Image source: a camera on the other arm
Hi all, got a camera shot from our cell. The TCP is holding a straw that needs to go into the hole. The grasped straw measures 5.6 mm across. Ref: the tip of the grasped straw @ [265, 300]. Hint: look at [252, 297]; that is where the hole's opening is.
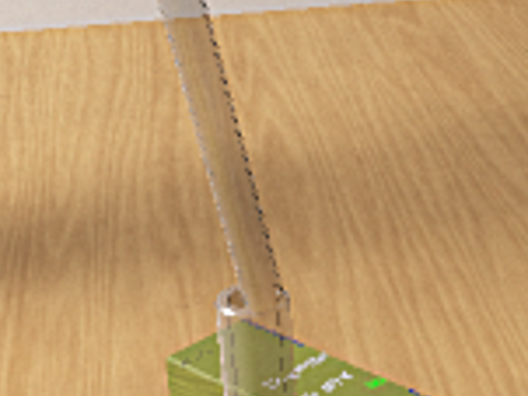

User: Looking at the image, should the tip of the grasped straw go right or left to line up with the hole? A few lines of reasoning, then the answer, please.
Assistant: Tip at [265, 300], hole at [252, 297]
Gap along the axis ≈ 0.9 mm
Pushed straight in, it lands at [265, 305]
Its miss has a component of 12.3 px right
Scale that way ≈ 7.26 px/mm
Offset = 12.3 / 7.26 = 1.7 mm
Final answer: Left
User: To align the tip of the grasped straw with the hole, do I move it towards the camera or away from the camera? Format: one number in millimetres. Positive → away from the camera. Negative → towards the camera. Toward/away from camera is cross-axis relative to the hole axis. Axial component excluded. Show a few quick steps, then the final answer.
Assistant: Tip at [265, 300], hole at [252, 297]
Gap along the axis ≈ 0.9 mm
Pushed straight in, it lands at [265, 305]
Its miss has a component of 9.6 px towards the camera
Scale that way ≈ 3.25 px/mm
Offset = 9.6 / 3.25 = 3.0 mm
Final answer: +3.0
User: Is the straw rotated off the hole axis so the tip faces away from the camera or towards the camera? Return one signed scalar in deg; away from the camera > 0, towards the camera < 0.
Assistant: +6
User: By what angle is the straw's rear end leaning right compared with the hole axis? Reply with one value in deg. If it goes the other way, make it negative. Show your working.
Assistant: Tip at [265, 300]
30 mm back along its center line: [210, 106]
If it were straight, that would be at [248, 91]
The difference has a component of 38.6 px left
At about 7.88 px/mm, that's 38.6 / 7.88 = 4.9 mm
Its rear end leans asin(4.9 / 30) = 9° that way, so its tip points right
Final answer: -9
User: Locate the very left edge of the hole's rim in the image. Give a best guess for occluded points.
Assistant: [227, 299]
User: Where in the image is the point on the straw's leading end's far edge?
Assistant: [263, 289]
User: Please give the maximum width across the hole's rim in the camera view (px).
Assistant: 50 px
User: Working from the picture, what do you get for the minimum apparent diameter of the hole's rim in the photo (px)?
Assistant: 22 px
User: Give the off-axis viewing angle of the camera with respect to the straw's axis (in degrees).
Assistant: 58 degrees
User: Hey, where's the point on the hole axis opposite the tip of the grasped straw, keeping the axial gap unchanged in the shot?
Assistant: [252, 291]
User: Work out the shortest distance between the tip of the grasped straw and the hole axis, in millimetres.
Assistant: 3.4 mm
